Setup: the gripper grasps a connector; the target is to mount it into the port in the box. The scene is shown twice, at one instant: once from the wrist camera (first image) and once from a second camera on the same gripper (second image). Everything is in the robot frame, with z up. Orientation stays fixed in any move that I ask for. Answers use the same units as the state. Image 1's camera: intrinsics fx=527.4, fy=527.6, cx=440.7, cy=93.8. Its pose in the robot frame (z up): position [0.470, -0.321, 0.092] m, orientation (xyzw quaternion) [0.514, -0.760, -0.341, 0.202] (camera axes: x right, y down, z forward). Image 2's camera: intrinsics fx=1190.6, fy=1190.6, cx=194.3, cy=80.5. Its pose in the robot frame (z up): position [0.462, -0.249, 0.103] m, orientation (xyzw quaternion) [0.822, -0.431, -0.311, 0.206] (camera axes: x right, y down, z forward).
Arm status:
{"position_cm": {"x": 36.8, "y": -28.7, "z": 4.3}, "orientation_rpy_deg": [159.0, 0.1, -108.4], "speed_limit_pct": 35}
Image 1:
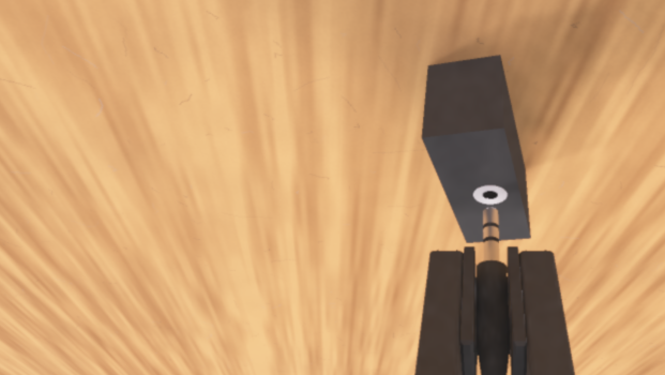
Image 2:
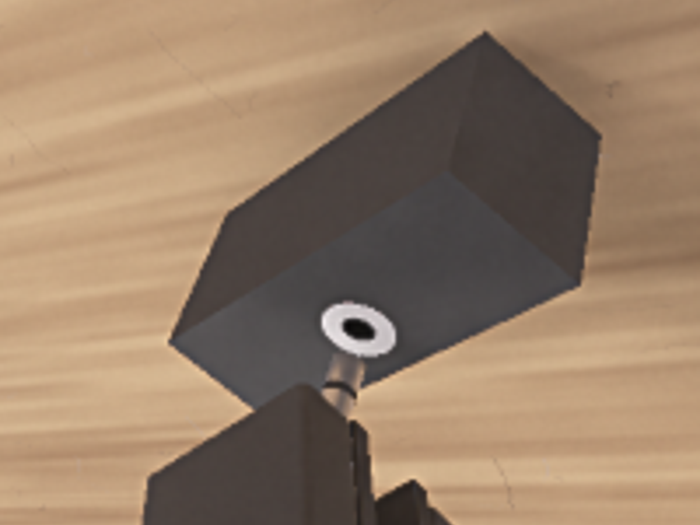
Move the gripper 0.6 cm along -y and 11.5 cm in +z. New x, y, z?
{"x": 36.8, "y": -29.3, "z": 15.8}

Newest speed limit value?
35%

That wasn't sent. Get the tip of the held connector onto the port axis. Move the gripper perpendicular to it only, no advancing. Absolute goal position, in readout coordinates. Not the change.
{"x": 36.8, "y": -28.7, "z": 4.3}
